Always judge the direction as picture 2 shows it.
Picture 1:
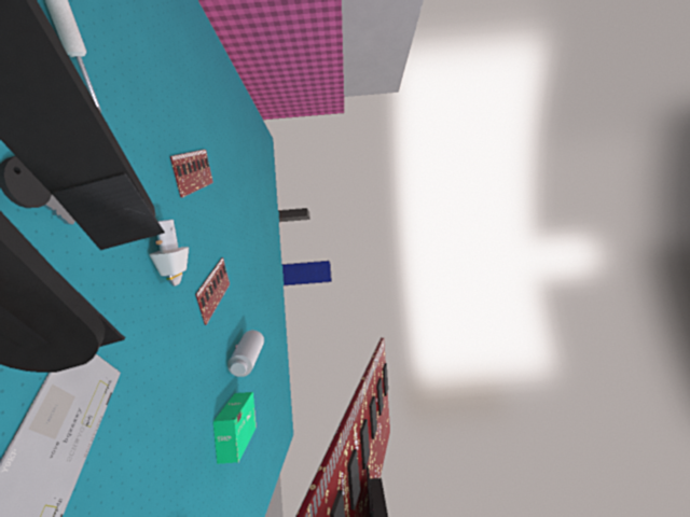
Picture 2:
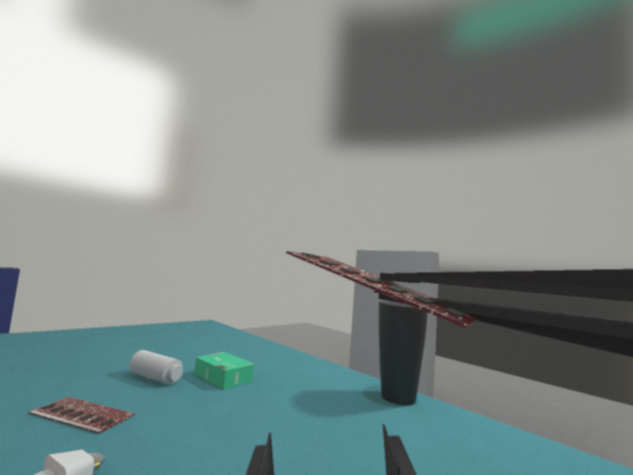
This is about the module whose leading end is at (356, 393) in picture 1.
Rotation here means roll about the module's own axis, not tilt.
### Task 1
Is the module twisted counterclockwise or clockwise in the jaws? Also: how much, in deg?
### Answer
15° clockwise
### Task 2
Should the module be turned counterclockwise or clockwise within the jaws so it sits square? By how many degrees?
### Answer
15° counterclockwise
